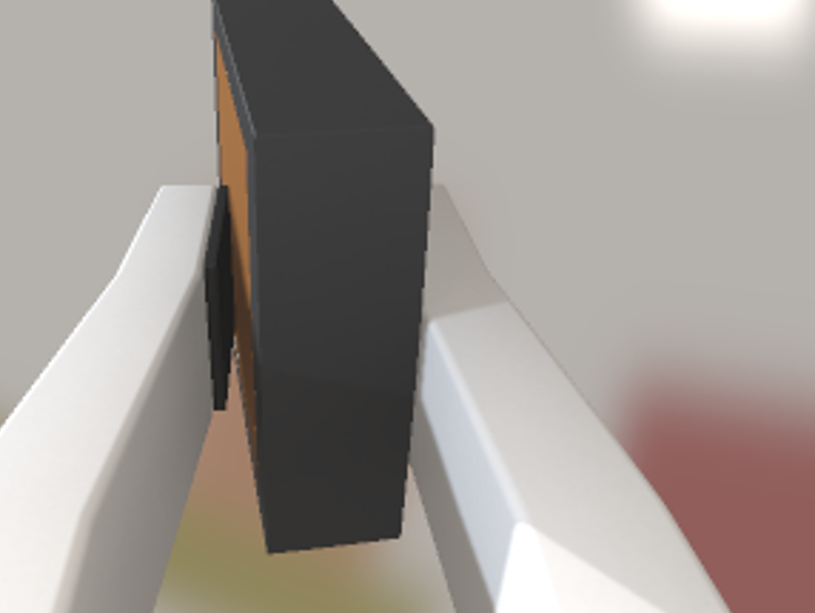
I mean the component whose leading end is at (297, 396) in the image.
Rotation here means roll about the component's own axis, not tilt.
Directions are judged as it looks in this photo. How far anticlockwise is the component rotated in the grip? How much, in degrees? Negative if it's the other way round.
9
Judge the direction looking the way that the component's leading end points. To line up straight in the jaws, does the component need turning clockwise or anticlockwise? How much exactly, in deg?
9° clockwise
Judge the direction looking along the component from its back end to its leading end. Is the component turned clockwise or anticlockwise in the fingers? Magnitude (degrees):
9° anticlockwise
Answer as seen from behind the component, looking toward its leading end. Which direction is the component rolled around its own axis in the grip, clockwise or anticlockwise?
anticlockwise
